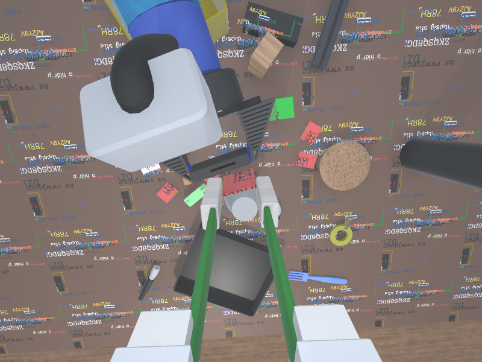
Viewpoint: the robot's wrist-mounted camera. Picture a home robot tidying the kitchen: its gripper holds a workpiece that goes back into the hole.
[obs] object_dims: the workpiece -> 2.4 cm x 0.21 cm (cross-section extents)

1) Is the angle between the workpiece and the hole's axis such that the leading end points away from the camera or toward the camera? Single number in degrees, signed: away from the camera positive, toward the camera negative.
4
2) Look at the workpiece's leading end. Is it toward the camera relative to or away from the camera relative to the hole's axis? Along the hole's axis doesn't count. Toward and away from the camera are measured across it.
Toward
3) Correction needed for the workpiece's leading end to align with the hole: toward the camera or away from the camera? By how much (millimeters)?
Away, 6.0 mm
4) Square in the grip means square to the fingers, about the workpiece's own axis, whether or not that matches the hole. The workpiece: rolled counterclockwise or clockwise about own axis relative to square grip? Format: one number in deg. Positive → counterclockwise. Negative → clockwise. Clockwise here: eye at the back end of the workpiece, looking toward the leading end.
16
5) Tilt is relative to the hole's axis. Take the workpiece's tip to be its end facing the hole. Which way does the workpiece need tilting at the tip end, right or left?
Left
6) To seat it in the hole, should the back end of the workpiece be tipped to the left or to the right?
right
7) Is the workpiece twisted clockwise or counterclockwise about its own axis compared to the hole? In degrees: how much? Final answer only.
Clockwise, 1 deg
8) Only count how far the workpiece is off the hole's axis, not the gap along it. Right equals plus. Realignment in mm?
-13.1 mm
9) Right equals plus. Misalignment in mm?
13.1 mm
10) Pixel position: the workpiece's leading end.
(238, 173)
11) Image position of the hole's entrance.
(222, 167)
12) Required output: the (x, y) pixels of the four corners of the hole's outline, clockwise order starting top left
(210, 170), (234, 161), (235, 163), (211, 172)
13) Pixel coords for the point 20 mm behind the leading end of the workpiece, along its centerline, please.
(239, 183)
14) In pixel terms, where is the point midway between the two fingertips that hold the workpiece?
(239, 187)
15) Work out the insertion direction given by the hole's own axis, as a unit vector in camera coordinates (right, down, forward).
[-0.07, -0.46, 0.88]
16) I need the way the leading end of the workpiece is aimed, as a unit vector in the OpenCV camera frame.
[-0.02, -0.41, 0.91]
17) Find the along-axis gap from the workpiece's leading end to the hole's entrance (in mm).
27.6 mm
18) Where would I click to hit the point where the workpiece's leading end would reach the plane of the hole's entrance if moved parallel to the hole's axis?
(236, 159)
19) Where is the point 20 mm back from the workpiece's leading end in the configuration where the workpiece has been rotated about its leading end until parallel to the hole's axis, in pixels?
(240, 185)
